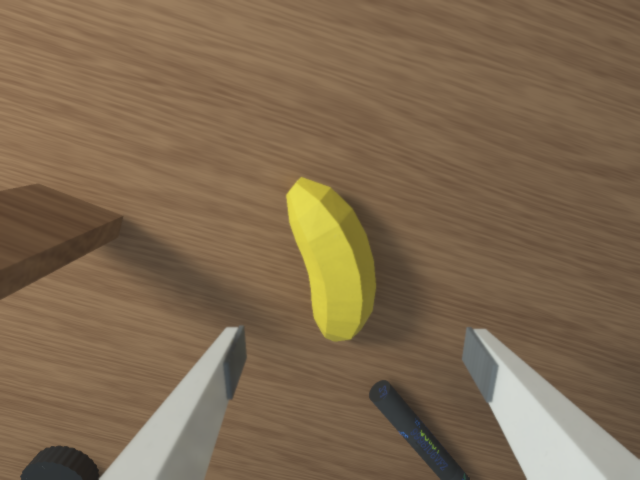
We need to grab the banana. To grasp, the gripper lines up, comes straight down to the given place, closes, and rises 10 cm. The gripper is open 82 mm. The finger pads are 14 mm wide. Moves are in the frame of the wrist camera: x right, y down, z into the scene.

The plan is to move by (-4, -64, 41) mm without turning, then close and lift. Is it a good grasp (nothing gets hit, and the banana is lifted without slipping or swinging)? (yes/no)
no
